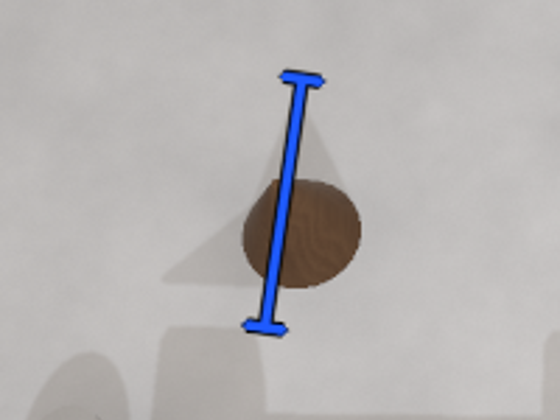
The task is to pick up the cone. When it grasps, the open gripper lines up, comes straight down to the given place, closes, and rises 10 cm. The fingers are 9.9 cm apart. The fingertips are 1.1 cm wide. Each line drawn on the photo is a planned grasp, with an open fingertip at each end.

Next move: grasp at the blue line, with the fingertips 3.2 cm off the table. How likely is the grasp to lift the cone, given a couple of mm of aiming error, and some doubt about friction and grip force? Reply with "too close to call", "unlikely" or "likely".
likely
